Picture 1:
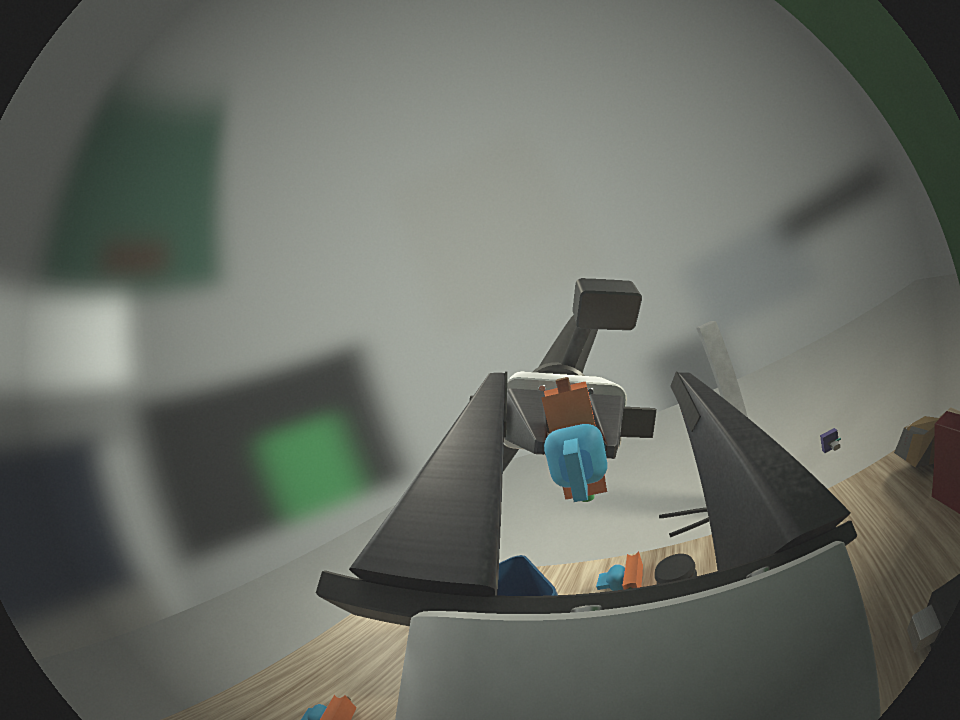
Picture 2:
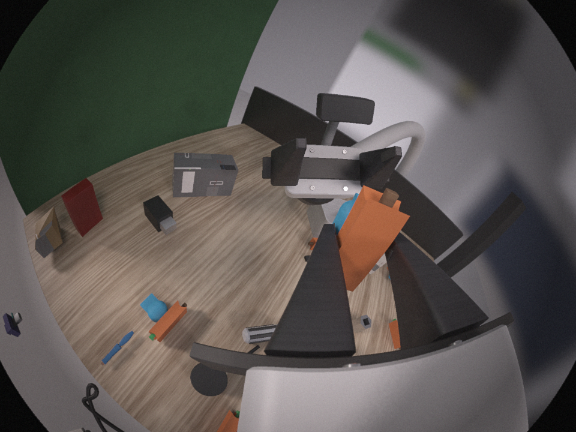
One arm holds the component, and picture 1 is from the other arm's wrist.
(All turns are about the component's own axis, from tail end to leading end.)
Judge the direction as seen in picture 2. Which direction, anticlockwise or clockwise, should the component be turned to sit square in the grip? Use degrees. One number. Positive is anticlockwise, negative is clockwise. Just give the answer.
19

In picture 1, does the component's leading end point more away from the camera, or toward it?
toward
